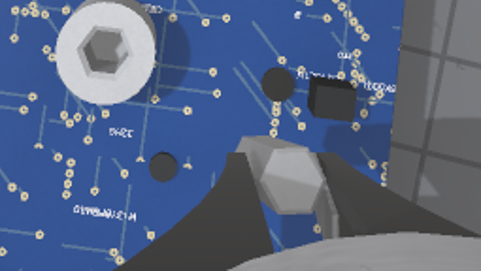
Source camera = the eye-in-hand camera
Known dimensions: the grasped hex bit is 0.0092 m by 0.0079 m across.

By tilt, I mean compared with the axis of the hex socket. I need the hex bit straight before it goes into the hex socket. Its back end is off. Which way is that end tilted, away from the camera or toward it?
Toward the camera.
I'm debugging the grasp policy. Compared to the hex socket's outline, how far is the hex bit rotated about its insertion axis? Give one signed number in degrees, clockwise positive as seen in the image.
-8°
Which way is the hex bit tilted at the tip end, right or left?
Left
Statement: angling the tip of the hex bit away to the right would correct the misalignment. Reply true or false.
true
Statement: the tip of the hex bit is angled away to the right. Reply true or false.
false
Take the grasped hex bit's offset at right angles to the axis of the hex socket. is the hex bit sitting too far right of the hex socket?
yes
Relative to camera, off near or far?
Far
